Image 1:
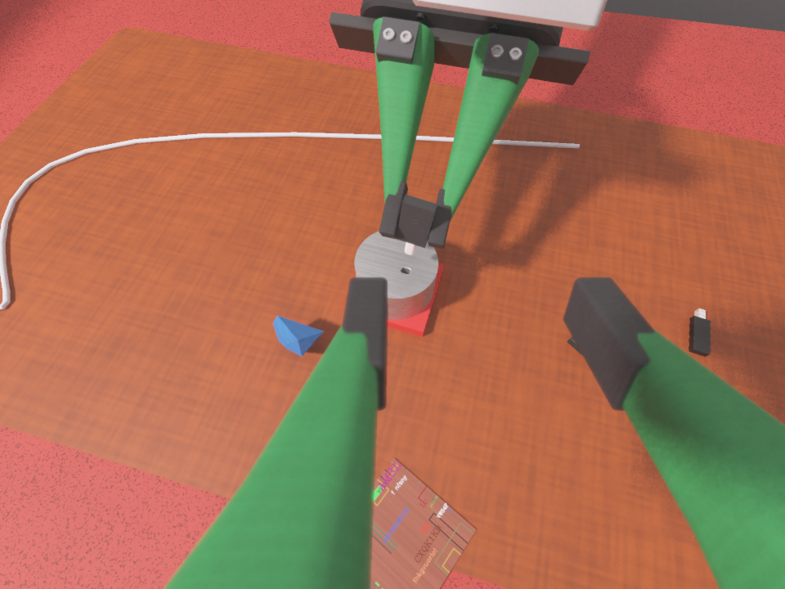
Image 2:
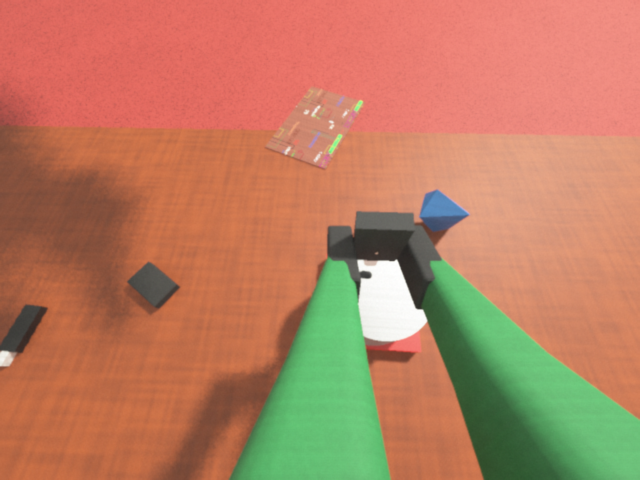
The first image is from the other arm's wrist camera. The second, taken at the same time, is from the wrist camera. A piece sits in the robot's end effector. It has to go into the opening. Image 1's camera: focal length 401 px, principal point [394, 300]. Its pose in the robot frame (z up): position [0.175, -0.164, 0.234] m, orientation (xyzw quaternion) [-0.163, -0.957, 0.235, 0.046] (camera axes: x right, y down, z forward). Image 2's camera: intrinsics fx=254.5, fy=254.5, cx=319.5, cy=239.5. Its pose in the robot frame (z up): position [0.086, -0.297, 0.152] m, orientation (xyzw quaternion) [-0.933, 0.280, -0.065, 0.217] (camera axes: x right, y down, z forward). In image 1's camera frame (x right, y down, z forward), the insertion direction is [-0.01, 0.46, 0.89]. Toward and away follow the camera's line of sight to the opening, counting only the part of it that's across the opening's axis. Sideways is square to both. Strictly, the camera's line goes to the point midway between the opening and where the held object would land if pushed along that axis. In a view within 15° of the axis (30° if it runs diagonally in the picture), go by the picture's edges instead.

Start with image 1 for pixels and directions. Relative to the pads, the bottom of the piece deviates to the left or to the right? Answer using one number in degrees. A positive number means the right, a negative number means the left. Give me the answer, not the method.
-4
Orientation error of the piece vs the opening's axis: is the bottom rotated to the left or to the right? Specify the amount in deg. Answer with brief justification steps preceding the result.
Bottom at [409, 252]
30 mm back along its center line: [417, 214]
If it were straight, that would be at [412, 216]
The difference has a component of 5.1 px to the right
At about 2.1 px/mm, that's 5.1 / 2.1 = 2.4 mm
Its top leans asin(2.4 / 30) = 5° that way, so its bottom points to the left
=> 5° left
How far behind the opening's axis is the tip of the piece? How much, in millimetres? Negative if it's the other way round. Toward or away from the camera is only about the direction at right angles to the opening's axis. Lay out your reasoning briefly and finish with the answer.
Image 1: bottom at [409, 252], opening at [405, 270]
Image 2: bottom at [369, 263], opening at [365, 274]
Let g be the gap along the axis, d the offset away from image 1's camera, and s the offset to the right in image 1
s ≈ 1.2 mm
In image 1 it looks 9.8 mm out along the axis: 0.53 g + 0.85 d = 9.8
In image 2 it looks 5.0 mm out along the axis: 0.36 g - 0.73 d - 0.58 s = 5.0
Solving: g = 17.3 mm, d = 0.7 mm
=> 0.7
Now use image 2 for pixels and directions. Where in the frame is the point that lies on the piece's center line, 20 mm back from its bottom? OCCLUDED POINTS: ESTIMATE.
[376, 245]
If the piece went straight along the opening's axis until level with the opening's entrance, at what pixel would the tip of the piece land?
[363, 276]
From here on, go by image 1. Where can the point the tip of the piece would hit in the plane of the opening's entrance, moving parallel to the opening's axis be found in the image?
[408, 269]
